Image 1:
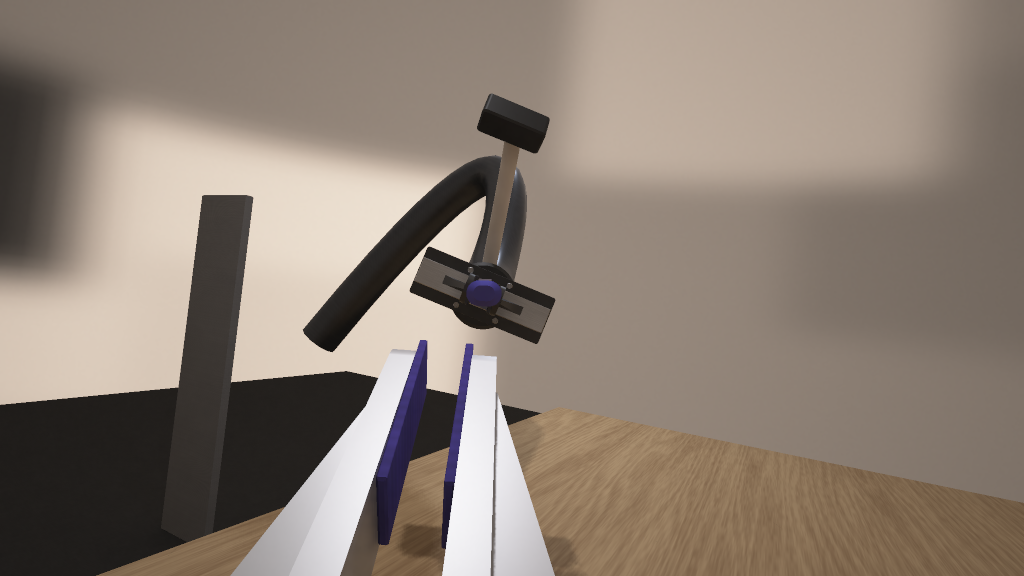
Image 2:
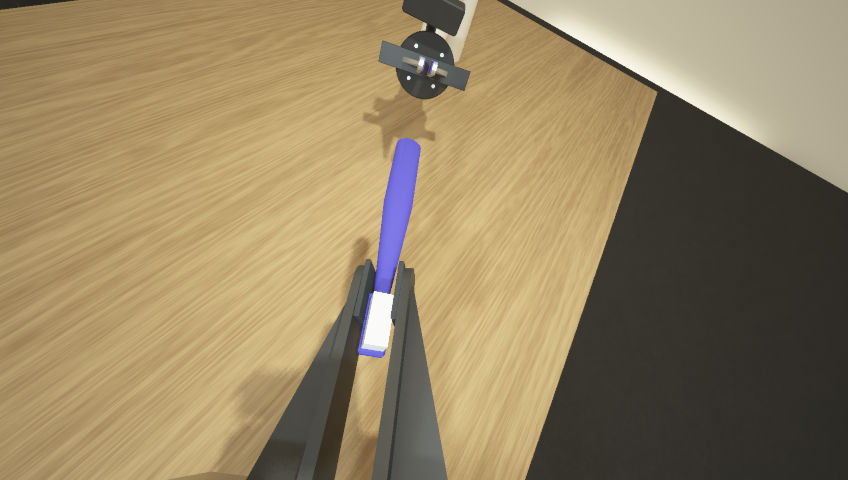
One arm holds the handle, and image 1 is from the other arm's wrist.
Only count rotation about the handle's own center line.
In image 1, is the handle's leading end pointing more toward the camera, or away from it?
Toward
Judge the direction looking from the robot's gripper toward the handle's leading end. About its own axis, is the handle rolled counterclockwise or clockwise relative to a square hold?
Clockwise
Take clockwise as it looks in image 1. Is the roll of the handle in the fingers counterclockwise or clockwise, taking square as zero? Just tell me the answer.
Counterclockwise
